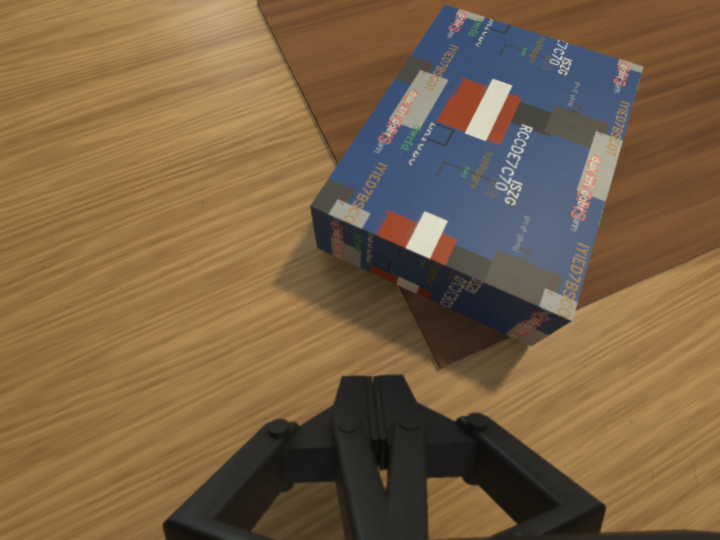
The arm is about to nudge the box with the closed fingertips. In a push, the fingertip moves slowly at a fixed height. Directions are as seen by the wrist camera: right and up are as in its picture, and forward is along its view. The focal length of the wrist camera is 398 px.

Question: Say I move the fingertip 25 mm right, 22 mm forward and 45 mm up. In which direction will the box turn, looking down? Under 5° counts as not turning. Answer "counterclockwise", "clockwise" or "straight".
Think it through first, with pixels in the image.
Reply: The push goes from [372, 389] to [446, 233].
In the image, it goes mostly up.
The center of mass is at [483, 155]. Projected to the push's height, it's at [486, 148].
The push's line passes through the center of mass.
Pushing up, through the center of mass, slides it with almost no turn.
Answer: straight
